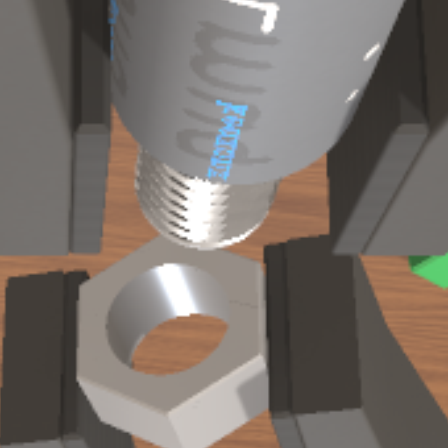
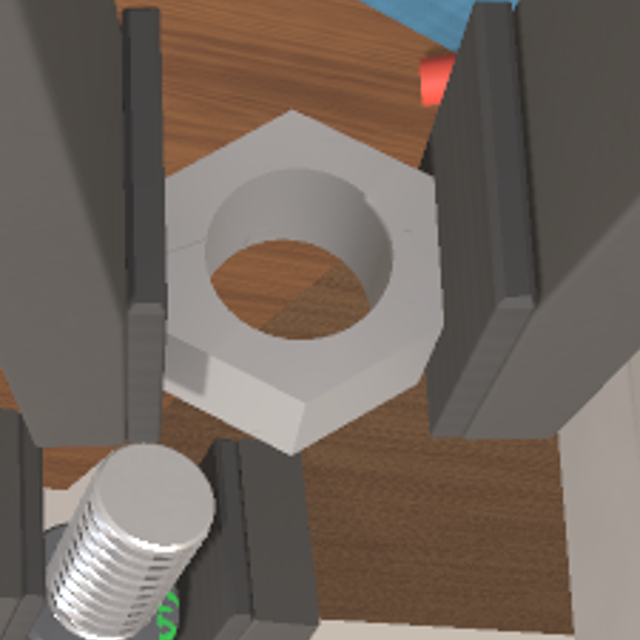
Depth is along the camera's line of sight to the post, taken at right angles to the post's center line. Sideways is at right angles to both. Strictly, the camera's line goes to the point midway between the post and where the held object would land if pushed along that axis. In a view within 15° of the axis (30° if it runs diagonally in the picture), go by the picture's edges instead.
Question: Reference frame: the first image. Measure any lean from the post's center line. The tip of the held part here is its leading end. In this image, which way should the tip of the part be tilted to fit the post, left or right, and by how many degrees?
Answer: Right, 19 degrees

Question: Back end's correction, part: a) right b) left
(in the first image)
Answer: b

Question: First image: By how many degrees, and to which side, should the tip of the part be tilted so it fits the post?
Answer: 19° to the right

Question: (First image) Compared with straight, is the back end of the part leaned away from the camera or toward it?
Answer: Toward the camera

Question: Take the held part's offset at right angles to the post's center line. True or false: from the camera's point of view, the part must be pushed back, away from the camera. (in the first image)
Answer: True

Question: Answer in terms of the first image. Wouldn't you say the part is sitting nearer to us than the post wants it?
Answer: Yes
